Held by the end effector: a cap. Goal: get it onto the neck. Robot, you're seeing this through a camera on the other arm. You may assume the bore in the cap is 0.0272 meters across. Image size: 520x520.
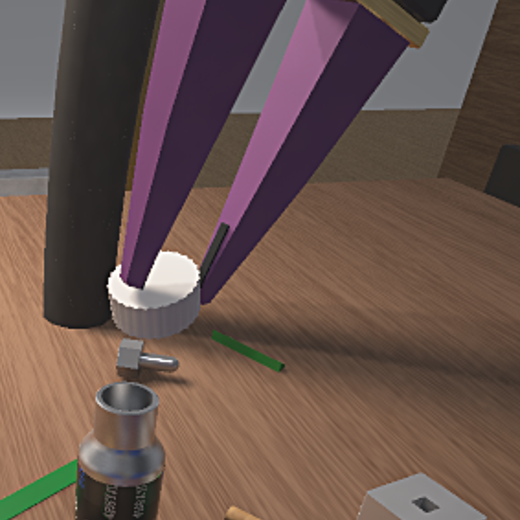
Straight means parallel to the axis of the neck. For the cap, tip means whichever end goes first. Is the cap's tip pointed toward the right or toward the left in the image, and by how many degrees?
Toward the right, 10°
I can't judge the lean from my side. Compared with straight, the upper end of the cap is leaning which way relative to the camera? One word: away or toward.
toward
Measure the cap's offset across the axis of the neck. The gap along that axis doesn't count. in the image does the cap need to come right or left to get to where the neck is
left
